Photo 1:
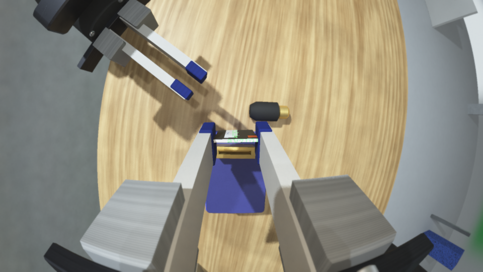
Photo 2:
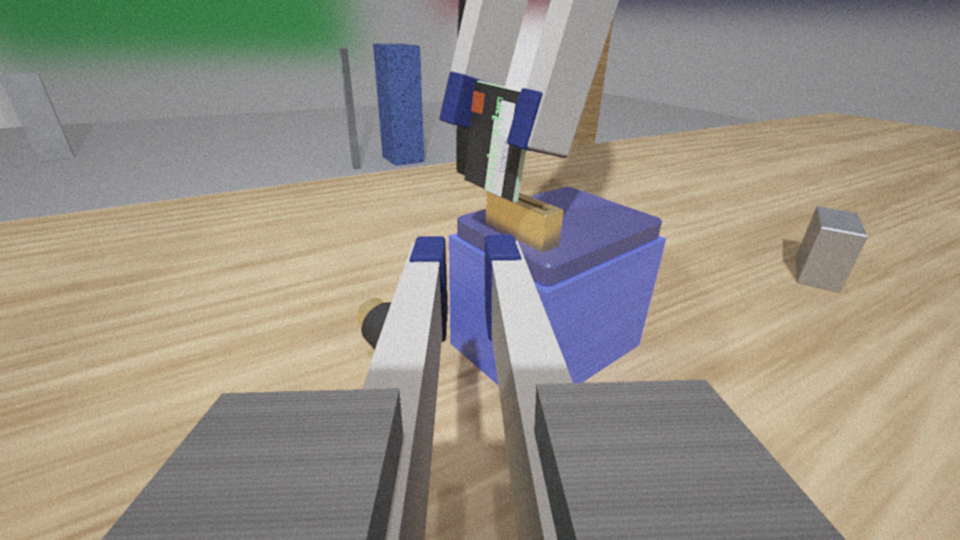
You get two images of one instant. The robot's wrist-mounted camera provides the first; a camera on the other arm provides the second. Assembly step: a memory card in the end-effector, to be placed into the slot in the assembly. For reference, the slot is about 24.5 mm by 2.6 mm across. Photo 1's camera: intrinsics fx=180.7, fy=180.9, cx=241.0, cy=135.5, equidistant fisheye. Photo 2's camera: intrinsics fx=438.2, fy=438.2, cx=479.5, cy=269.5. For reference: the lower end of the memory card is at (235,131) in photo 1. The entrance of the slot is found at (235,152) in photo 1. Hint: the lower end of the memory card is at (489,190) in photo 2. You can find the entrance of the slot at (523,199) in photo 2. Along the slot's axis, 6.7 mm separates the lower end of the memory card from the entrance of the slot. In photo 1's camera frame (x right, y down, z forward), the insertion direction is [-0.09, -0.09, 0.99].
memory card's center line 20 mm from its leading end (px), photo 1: (235,136)
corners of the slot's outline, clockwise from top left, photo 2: (498,191), (503,189), (550,208), (545,210)
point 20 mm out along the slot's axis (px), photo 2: (527,143)
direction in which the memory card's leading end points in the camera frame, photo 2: [-0.12, 0.88, 0.46]
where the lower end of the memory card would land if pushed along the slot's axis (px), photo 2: (488,209)
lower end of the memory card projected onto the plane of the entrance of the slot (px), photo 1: (235,130)

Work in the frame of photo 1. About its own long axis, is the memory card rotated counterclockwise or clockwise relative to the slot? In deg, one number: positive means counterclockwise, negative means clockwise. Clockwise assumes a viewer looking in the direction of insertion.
3

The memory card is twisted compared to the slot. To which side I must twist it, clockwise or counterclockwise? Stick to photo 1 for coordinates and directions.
Clockwise

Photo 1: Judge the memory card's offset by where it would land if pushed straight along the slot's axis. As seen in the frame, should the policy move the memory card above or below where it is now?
Below

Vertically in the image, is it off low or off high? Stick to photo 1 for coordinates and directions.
High

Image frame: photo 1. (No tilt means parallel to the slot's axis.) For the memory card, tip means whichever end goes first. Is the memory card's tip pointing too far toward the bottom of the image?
No

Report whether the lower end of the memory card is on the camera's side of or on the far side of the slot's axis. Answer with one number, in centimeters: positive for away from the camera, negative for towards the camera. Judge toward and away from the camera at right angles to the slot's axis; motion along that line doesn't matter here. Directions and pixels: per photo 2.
-1.15

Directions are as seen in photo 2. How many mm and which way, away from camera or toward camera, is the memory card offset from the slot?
11.5 mm toward the camera.
